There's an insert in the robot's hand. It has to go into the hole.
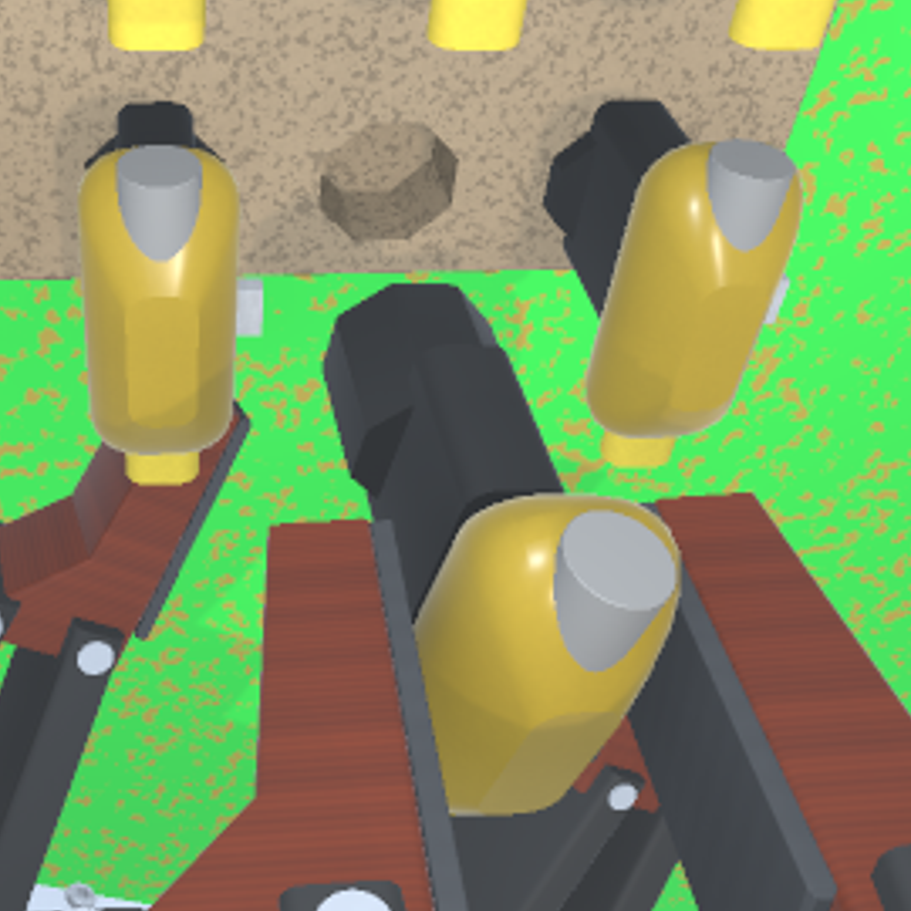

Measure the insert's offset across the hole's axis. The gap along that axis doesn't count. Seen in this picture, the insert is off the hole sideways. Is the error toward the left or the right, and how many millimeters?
Toward the left, 3.6 mm
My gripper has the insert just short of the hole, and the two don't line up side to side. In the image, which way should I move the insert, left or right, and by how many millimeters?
Right, 3.6 mm
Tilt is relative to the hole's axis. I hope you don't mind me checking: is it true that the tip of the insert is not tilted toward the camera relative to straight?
No
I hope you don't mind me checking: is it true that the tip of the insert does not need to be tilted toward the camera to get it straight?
Yes
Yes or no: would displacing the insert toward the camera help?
No
